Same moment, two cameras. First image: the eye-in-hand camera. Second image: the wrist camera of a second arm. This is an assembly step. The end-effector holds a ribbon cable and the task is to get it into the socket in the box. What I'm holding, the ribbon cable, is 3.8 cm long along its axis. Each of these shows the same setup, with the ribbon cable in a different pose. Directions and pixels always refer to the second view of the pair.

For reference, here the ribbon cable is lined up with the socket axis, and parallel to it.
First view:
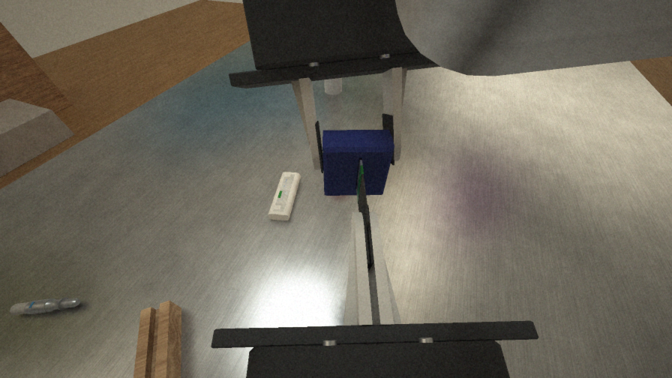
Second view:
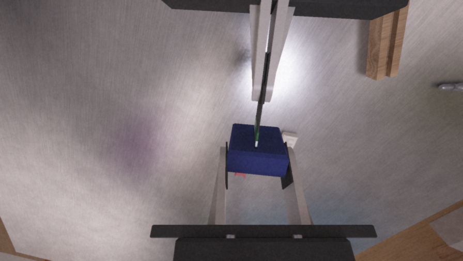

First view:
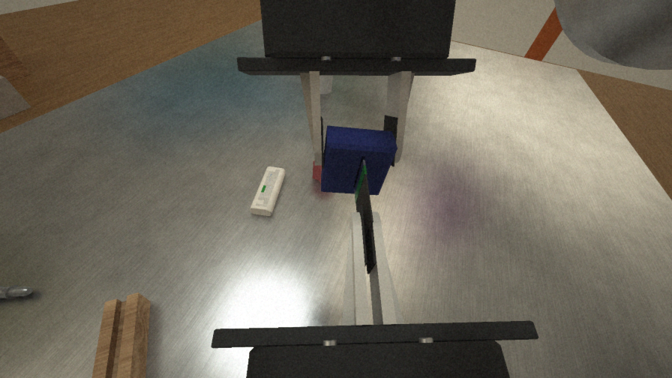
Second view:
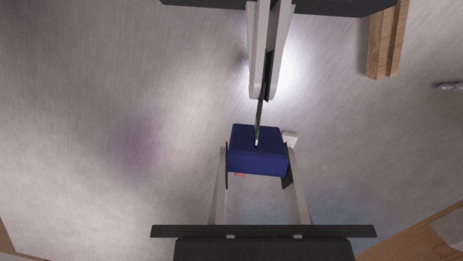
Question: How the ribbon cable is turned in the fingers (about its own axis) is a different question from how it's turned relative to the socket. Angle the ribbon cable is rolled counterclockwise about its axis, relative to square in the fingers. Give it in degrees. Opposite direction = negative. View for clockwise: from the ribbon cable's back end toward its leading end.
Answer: -7
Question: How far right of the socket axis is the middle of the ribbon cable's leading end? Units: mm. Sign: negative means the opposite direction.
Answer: 0.0
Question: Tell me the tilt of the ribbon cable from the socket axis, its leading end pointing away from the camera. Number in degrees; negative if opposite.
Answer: 0
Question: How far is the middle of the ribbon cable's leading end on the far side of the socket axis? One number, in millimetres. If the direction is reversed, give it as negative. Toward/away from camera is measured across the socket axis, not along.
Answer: -0.1
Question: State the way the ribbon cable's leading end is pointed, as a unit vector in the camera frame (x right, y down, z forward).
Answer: [-0.05, 0.87, 0.50]
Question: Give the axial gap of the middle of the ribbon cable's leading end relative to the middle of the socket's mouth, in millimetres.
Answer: 2.1 mm
